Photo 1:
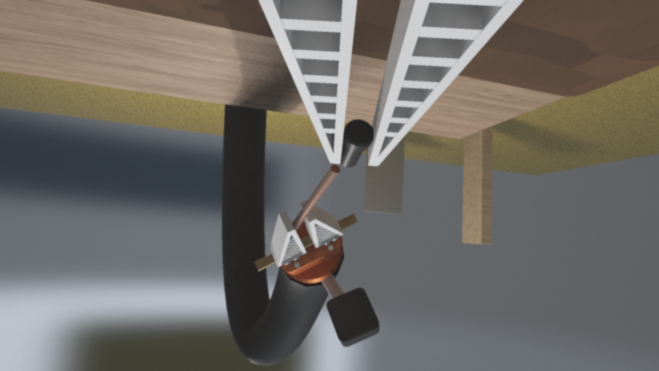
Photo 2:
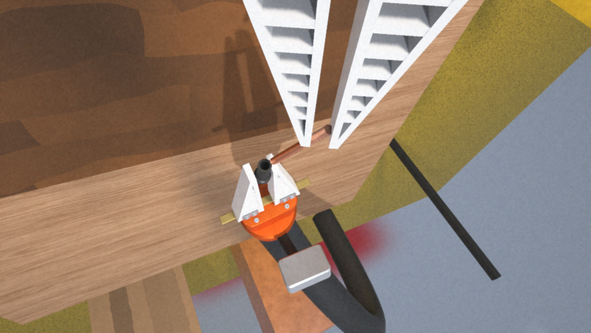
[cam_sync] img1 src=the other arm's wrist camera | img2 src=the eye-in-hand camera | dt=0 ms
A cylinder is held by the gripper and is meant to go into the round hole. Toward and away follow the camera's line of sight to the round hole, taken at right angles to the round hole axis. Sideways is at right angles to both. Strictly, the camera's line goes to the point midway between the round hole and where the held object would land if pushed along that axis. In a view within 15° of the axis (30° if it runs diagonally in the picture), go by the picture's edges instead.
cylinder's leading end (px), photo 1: [335, 168]
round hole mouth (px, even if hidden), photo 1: [348, 157]
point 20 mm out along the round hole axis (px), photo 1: [340, 174]
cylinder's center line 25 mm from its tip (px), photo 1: [317, 194]
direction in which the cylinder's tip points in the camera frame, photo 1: [0.37, -0.51, -0.77]
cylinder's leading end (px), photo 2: [273, 161]
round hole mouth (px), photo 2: [264, 165]
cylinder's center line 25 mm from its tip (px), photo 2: [291, 151]
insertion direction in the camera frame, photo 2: [-0.18, 0.33, 0.93]
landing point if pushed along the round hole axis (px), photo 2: [271, 165]
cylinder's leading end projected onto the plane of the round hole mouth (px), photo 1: [338, 160]

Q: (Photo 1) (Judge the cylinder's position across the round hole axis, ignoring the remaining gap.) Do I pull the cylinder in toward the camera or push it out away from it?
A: Push it out away from the camera, 3.2 mm.

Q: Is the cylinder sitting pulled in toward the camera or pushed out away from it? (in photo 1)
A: Pulled in toward the camera, 3.2 mm.

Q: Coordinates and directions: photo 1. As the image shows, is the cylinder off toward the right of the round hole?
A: No

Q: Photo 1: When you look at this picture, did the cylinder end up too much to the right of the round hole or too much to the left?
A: left

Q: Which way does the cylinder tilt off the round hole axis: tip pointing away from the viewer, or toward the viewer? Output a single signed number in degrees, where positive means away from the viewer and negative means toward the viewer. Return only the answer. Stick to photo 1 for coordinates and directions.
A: 15.7

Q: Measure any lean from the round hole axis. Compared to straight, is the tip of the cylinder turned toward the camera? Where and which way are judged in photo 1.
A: No

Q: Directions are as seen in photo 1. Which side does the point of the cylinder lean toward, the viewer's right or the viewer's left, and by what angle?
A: The viewer's right, 8.4°

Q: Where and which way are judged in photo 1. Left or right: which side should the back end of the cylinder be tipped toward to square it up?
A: Right

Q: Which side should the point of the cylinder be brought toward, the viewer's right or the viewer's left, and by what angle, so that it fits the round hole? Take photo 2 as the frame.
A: The viewer's right, 17.8°

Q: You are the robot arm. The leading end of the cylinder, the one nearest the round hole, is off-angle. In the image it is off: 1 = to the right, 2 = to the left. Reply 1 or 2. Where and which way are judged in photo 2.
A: 2
